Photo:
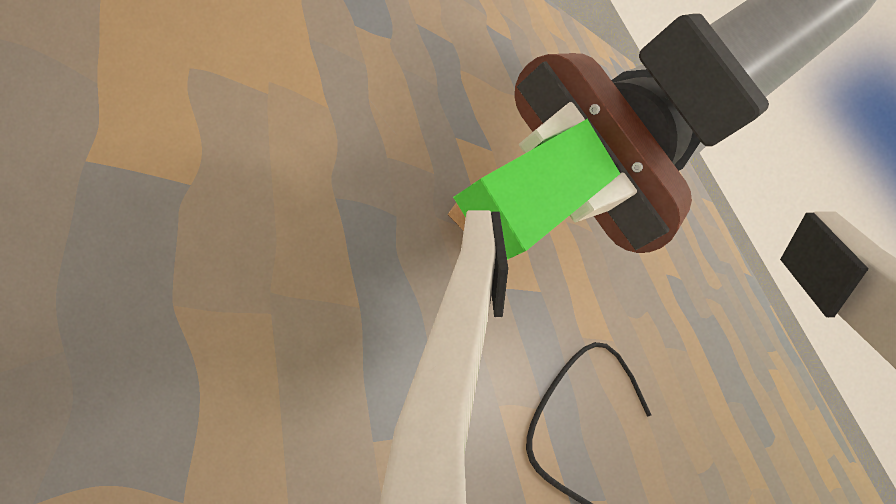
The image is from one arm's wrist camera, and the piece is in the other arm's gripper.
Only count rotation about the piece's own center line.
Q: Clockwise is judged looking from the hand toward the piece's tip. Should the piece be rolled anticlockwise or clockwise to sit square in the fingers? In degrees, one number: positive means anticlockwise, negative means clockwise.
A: -6
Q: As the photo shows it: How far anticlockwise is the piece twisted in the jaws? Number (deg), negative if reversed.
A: -6
